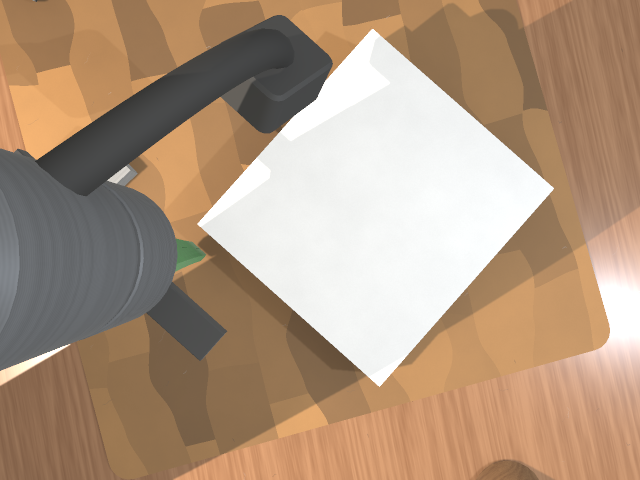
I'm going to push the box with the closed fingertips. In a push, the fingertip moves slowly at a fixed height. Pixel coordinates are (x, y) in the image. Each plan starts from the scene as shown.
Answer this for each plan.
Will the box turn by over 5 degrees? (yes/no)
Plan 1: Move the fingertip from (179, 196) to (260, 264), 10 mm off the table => yes
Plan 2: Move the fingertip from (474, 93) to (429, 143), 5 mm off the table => no
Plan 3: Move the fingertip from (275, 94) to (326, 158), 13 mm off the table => no
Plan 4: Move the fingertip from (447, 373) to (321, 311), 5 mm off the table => yes
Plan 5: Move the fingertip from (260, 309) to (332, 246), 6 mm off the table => no
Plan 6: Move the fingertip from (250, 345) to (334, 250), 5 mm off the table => no
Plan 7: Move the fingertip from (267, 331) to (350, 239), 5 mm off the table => no
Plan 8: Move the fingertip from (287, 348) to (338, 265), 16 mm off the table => no
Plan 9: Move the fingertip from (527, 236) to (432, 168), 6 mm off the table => yes
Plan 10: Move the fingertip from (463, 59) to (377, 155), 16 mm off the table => yes
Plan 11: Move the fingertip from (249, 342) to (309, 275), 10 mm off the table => no
